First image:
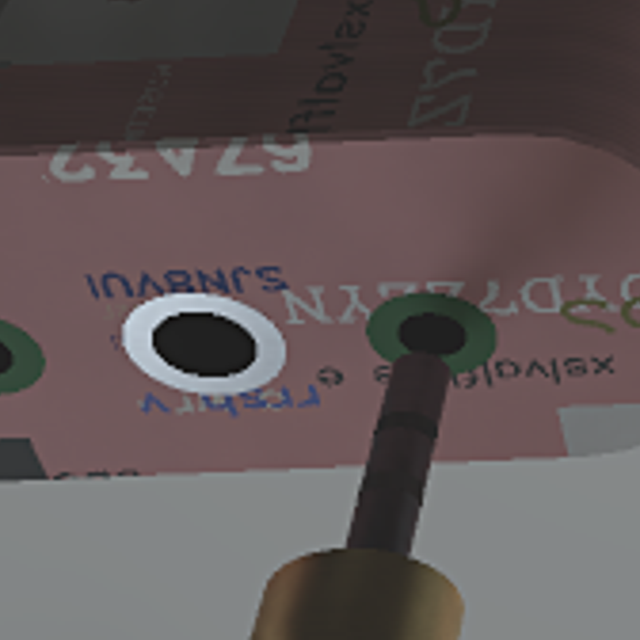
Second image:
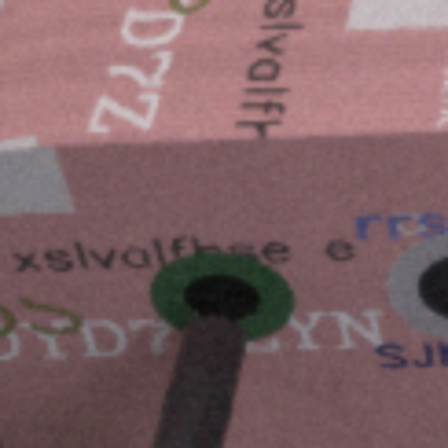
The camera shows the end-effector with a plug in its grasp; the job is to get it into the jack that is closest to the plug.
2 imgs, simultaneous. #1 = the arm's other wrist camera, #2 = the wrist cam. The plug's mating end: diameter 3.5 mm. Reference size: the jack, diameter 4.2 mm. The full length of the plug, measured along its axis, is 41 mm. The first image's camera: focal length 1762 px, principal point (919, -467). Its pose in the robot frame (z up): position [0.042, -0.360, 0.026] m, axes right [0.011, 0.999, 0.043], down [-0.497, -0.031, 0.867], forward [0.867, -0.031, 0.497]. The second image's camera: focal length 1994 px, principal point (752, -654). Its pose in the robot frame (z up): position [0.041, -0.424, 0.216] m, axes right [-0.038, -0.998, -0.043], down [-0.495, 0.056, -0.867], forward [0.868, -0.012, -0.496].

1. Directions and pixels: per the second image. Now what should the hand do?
It's lined up and straight, so push it straight in.

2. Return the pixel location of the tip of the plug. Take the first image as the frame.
(423, 363)

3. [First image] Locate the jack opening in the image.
(432, 334)

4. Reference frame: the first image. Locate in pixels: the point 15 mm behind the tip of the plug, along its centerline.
(359, 625)

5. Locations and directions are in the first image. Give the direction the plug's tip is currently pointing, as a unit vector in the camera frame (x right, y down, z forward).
[-0.02, -0.50, 0.87]

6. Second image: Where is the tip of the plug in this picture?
(217, 328)

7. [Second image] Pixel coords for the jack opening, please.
(222, 297)

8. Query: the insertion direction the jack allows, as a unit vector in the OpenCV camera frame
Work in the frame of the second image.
[-0.01, -0.50, 0.87]

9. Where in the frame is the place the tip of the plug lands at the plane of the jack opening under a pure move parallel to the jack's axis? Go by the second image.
(225, 296)

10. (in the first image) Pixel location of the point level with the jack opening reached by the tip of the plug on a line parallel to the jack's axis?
(430, 335)
